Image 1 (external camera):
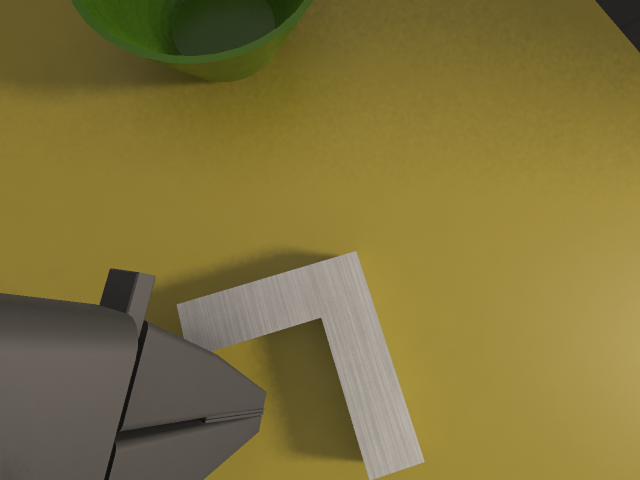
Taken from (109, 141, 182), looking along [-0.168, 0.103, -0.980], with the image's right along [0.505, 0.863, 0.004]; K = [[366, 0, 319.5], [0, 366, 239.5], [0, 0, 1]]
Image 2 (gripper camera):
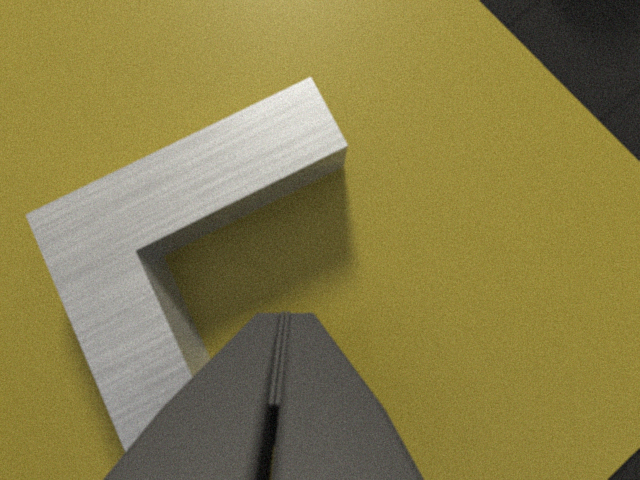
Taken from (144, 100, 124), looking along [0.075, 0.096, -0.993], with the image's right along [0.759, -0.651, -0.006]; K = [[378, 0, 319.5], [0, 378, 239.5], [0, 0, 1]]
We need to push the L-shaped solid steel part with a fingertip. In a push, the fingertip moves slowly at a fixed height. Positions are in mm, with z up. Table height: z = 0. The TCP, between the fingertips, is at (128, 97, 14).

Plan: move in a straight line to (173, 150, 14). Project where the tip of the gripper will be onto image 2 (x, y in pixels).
(288, 98)

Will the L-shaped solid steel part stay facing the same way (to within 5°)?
No.

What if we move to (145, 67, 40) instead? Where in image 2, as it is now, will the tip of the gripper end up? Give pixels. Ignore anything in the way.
(429, 401)
